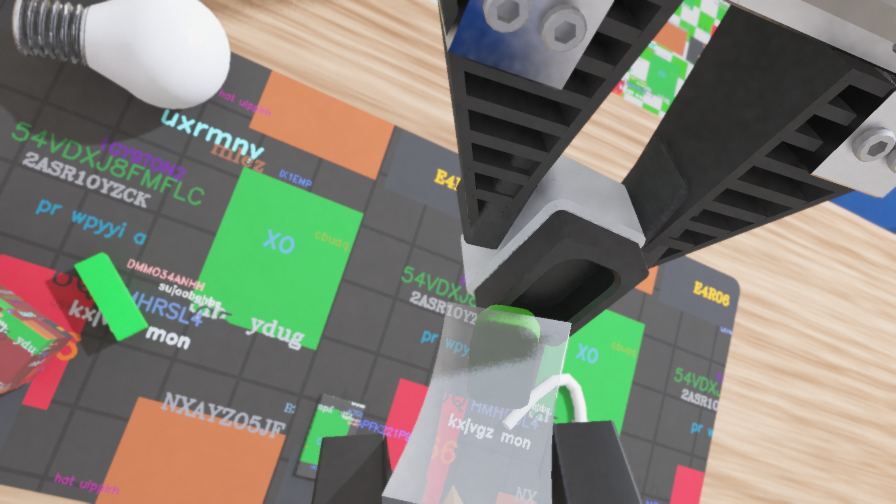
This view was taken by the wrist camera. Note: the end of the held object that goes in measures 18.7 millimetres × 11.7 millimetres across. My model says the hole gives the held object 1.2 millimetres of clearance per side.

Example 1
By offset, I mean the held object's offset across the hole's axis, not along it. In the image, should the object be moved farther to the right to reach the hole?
Yes
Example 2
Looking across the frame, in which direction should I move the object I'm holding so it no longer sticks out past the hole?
To the right.
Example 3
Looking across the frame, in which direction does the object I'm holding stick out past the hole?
To the left.
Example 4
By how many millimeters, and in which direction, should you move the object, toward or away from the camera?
1.4 mm toward the camera
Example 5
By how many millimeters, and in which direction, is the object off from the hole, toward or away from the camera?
1.4 mm away from the camera
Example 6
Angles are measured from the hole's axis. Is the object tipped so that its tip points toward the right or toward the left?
Its tip points toward the right.
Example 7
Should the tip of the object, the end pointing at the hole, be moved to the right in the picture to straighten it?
No
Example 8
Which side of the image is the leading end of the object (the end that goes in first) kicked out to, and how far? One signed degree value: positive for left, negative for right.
-13°
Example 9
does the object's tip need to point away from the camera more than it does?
no
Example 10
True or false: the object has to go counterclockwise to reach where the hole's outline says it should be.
False.
